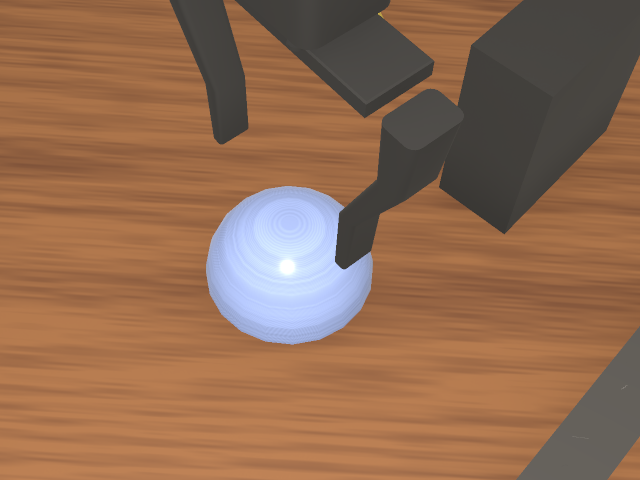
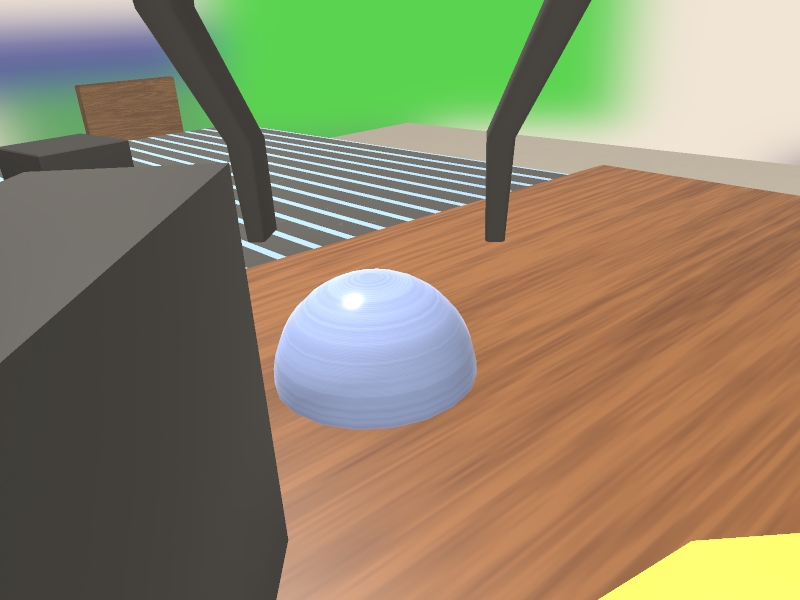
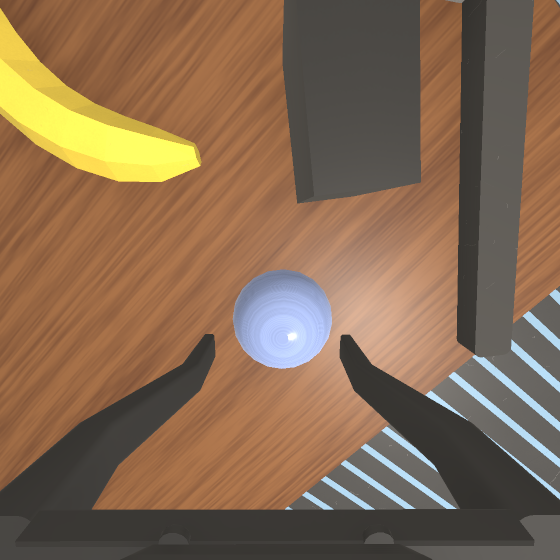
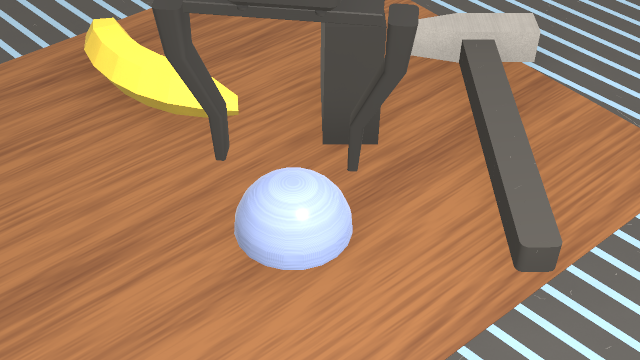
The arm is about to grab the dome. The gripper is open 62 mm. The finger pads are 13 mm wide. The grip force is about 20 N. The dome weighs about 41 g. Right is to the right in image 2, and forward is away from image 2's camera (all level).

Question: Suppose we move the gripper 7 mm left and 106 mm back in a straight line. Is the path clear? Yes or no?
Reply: No
